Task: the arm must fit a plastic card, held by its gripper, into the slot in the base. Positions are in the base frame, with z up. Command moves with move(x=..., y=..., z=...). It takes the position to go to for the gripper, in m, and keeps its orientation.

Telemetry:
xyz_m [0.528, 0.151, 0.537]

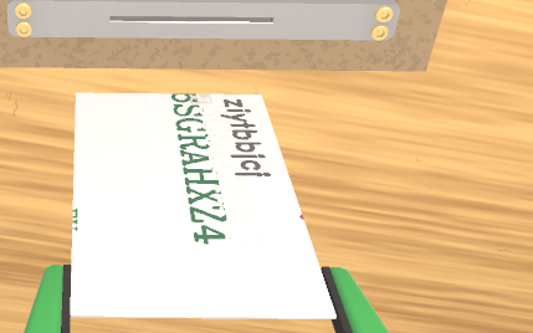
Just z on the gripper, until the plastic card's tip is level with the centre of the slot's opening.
move(x=0.528, y=0.151, z=0.492)
